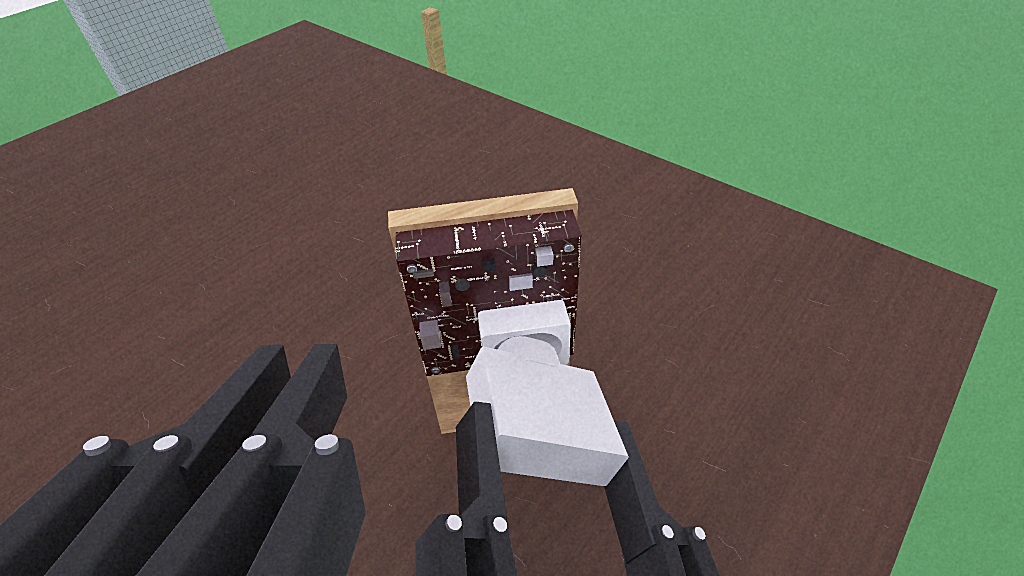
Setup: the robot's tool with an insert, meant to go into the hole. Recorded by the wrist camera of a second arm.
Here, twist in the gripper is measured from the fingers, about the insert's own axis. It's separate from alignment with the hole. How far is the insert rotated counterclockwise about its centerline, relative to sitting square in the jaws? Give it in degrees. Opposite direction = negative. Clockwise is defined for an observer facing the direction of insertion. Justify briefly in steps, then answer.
Across its tip, its midline runs from (498, 348) to (551, 360)
Square in the fingers, that would run from (498, 348) to (551, 360)
So it's rolled about 0°
Answer: 0
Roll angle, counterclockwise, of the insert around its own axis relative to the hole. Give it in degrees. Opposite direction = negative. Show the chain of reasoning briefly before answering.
Across its tip, its midline runs from (498, 348) to (551, 360)
Matched to the hole, that would run from (496, 359) to (554, 349)
So it's rolled about 29° clockwise
Answer: -29
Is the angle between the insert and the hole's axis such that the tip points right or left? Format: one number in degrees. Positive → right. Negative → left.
-3
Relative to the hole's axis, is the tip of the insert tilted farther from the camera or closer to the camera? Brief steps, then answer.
Tip at (525, 354)
50 mm back along its center line: (550, 441)
If it were straight, that would be at (546, 455)
The difference has a component of 10.8 px closer to the camera
At about 1.22 px/mm, that's 10.8 / 1.22 = 8.9 mm
Its rear end leans asin(8.9 / 50) = 10° that way, so its tip points farther from the camera
Answer: farther
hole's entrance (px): (527, 351)
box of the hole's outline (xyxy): [491, 333, 561, 368]
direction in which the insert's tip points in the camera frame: [-0.17, -0.58, 0.80]
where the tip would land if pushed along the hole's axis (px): (524, 348)
